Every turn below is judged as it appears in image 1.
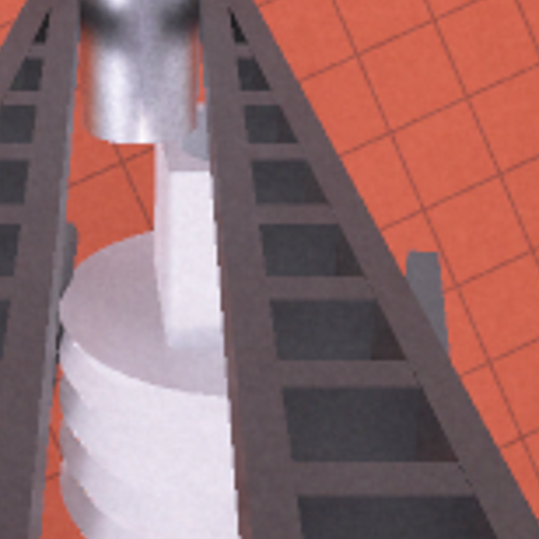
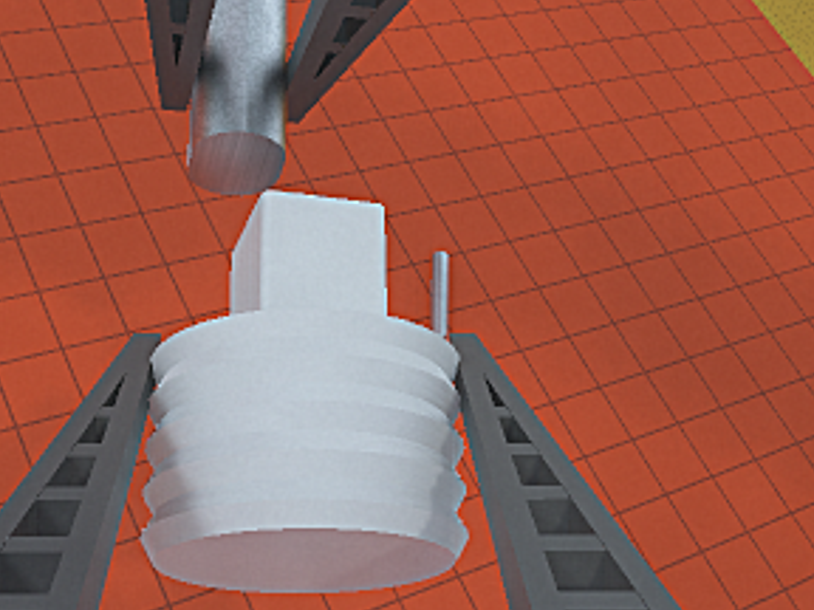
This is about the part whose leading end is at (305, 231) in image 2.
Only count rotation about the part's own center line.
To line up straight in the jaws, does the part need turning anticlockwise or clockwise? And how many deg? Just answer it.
clockwise, 15°
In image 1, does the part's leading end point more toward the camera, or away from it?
toward
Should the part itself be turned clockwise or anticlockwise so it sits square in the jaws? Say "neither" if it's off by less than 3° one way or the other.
clockwise
